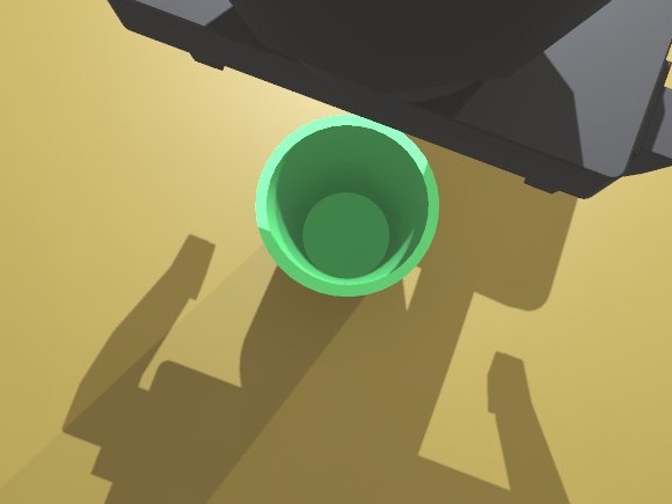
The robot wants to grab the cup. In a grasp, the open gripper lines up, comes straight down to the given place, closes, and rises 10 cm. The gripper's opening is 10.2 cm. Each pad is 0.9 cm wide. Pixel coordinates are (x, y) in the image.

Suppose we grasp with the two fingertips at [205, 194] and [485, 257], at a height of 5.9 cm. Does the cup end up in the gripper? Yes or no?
Yes
